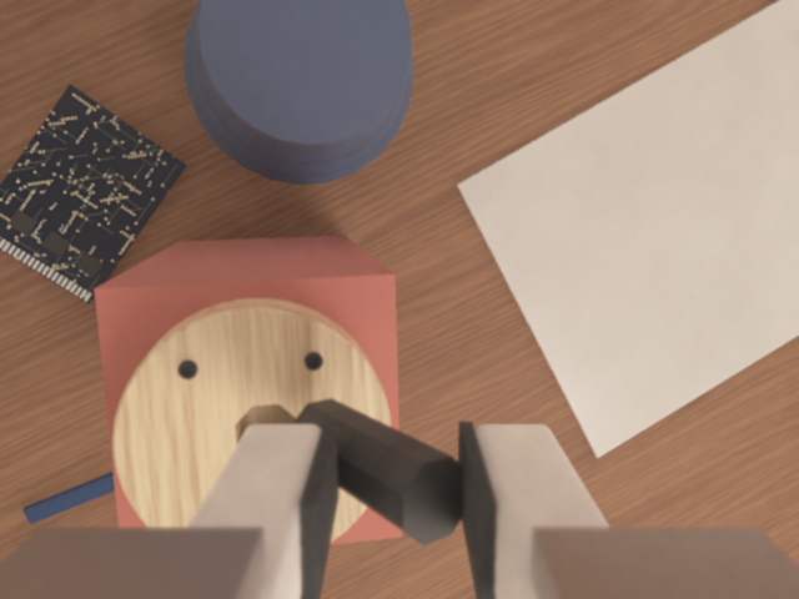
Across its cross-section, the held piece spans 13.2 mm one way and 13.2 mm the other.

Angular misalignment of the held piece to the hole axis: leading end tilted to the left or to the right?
Left
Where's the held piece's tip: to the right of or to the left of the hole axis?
Right
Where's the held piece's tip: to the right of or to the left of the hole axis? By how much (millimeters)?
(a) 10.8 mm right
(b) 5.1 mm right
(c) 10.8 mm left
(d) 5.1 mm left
a
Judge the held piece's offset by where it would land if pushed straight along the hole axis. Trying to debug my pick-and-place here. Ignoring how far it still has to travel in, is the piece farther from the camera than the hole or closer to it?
Closer
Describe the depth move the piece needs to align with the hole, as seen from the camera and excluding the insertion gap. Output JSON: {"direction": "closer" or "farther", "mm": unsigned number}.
{"direction": "farther", "mm": 4.3}
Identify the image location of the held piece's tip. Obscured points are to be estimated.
(320, 432)
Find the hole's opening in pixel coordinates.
(267, 434)
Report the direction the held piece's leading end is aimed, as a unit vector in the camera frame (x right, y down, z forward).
[-0.58, -0.12, 0.80]
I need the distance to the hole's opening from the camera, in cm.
15.0 cm
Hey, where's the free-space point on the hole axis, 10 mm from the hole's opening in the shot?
(266, 453)
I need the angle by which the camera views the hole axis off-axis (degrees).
20.8
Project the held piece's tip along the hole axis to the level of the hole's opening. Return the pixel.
(317, 412)
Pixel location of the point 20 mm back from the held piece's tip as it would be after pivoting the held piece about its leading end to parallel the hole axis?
(327, 475)
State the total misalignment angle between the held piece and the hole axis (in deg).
25.8
